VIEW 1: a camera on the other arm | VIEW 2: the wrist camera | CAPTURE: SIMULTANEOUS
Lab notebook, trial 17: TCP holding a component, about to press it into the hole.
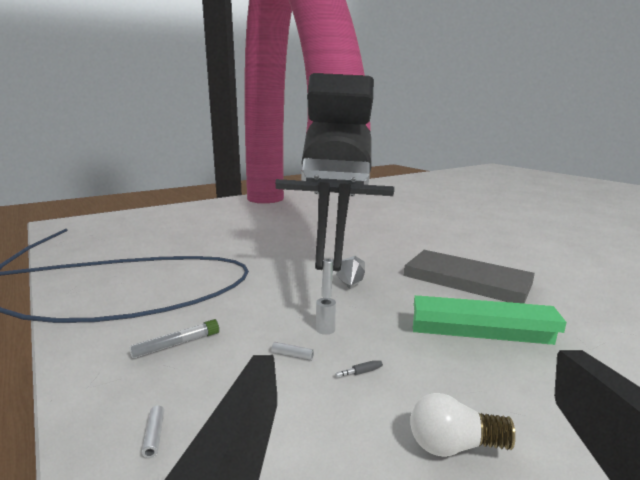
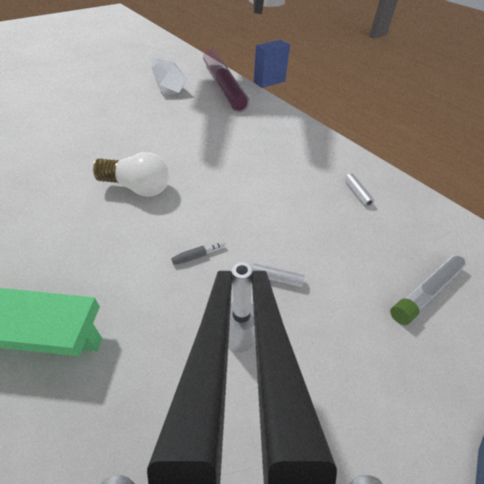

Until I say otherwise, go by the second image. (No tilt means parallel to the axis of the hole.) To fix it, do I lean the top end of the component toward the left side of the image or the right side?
Right side
